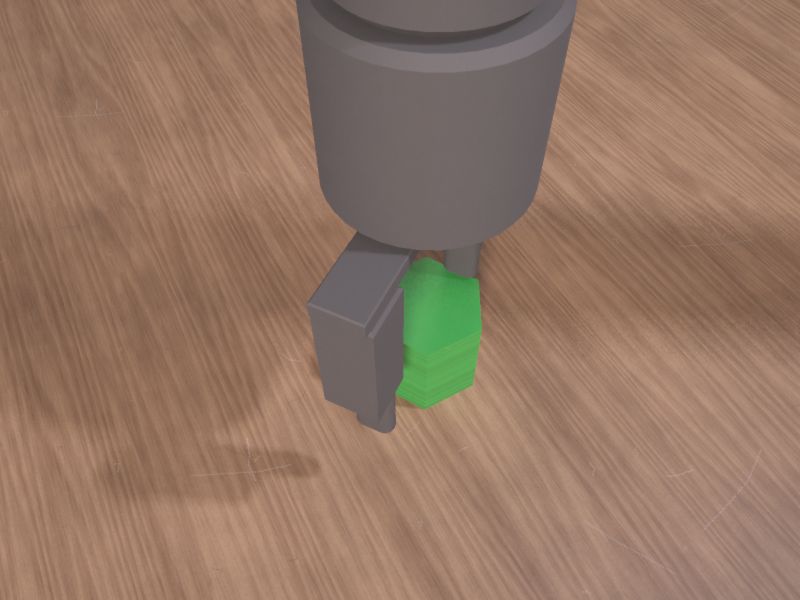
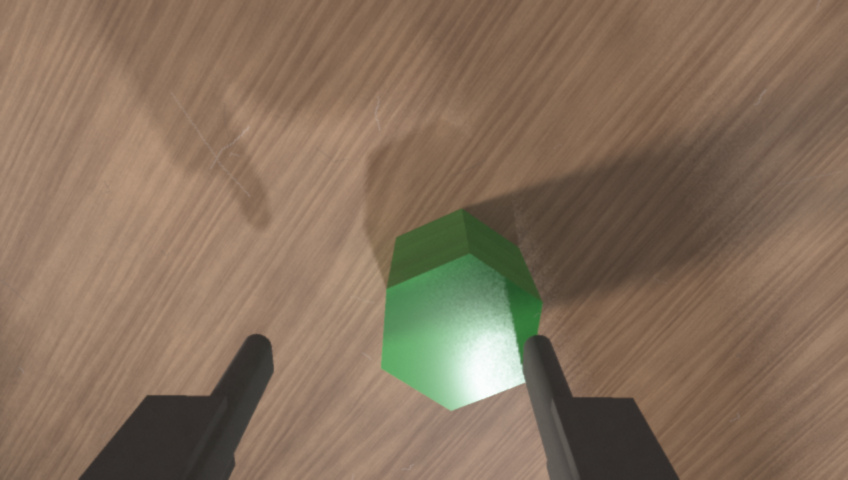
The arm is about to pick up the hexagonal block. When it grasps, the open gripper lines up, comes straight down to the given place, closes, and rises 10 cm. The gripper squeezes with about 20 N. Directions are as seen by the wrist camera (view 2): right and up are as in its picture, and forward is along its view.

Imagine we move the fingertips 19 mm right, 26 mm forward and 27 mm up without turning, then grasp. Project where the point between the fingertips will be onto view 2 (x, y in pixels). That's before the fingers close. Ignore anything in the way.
(459, 256)

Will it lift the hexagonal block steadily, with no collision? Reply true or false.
true

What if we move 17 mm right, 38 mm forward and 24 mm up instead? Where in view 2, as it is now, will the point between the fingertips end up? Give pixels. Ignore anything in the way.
(449, 264)

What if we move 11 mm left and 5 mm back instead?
(358, 358)

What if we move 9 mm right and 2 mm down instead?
(430, 362)

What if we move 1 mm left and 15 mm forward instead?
(397, 345)

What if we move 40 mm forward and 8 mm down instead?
(403, 354)
